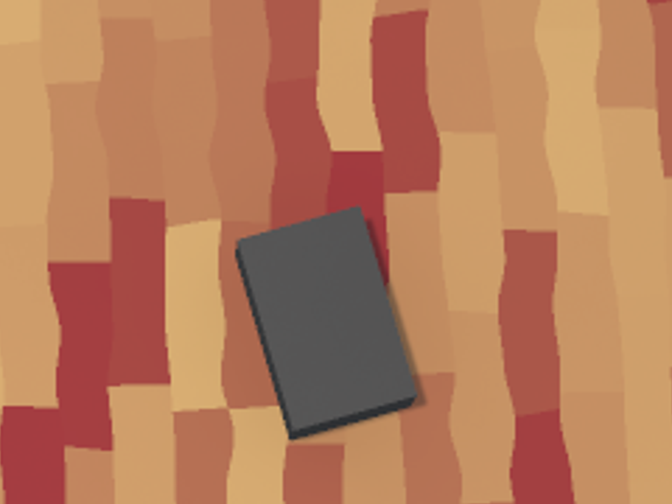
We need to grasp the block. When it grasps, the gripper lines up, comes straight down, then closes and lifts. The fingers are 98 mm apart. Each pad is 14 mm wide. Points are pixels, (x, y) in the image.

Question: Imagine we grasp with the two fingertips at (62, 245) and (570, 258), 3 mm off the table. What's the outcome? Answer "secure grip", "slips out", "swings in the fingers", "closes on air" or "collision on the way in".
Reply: secure grip
